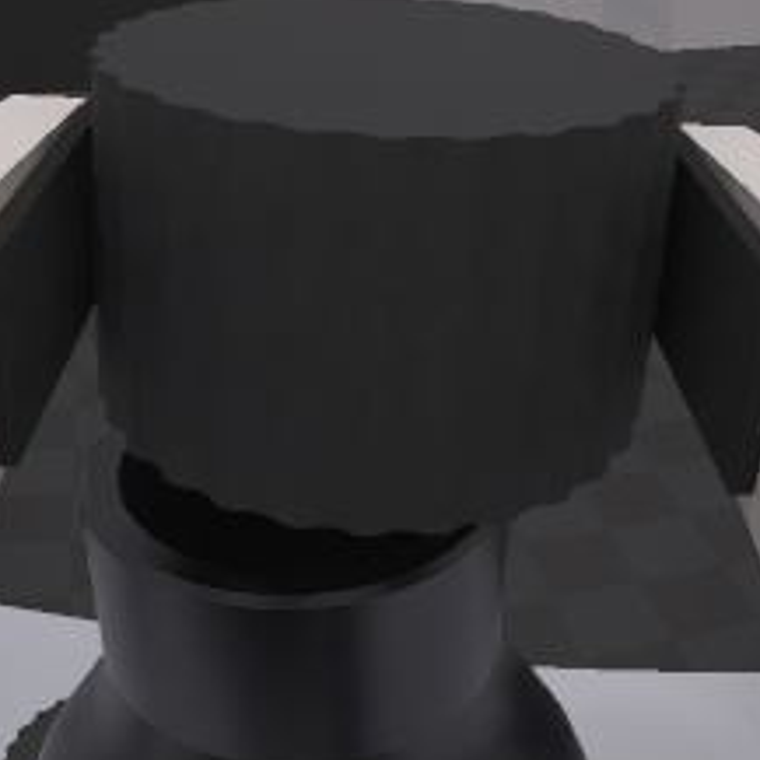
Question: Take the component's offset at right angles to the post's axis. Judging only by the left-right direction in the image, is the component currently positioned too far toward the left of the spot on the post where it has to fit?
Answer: No
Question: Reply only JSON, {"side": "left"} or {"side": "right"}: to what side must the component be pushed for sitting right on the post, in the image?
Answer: {"side": "left"}
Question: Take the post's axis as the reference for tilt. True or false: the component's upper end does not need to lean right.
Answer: true
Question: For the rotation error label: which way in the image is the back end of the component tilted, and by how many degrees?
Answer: Right, 4°
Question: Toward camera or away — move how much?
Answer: 4.1 mm away from the camera.
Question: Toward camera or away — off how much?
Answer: 4.1 mm toward the camera.
